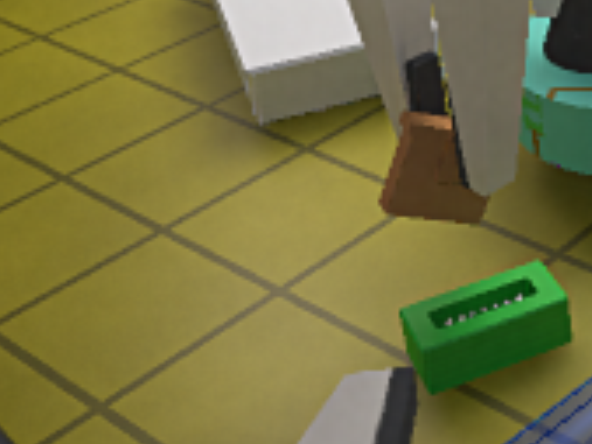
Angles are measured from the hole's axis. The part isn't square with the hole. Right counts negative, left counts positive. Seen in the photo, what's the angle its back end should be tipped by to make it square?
26°

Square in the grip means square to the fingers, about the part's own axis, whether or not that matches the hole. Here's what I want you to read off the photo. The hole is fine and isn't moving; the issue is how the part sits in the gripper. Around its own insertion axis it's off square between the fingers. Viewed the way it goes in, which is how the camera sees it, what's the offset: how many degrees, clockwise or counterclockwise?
19 degrees clockwise

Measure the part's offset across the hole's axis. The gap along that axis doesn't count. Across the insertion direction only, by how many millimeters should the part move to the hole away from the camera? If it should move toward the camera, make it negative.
-12 mm

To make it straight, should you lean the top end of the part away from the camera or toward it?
toward

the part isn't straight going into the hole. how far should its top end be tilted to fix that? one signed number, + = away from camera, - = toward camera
-8°

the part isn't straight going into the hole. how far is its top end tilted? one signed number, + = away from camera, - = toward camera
+8°

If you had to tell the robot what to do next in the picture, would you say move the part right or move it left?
I'd say move it right.

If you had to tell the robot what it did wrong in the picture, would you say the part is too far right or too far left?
I'd say it's too far left.
